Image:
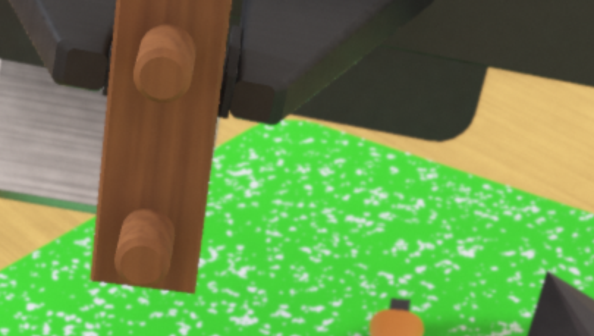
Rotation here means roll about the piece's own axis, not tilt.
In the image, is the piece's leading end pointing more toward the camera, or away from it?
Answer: Toward

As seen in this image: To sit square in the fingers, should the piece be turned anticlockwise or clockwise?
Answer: Clockwise

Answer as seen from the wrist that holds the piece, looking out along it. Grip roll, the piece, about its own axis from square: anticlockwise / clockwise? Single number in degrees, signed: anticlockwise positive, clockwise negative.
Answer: -4.0
